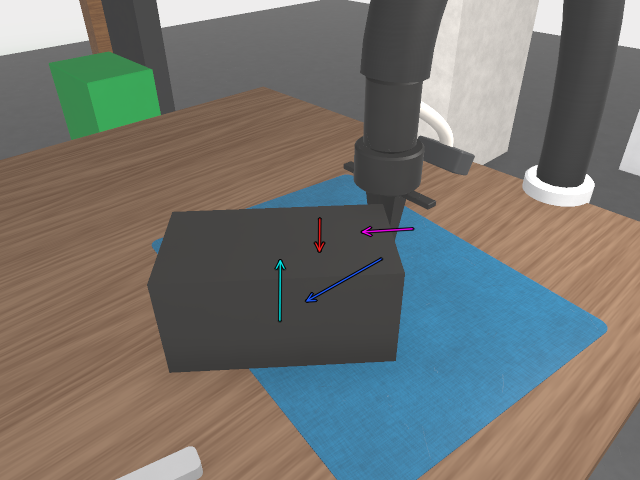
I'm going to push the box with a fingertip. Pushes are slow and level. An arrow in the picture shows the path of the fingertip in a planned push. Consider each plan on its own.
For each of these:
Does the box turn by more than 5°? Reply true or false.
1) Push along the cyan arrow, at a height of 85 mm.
false
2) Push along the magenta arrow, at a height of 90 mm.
false
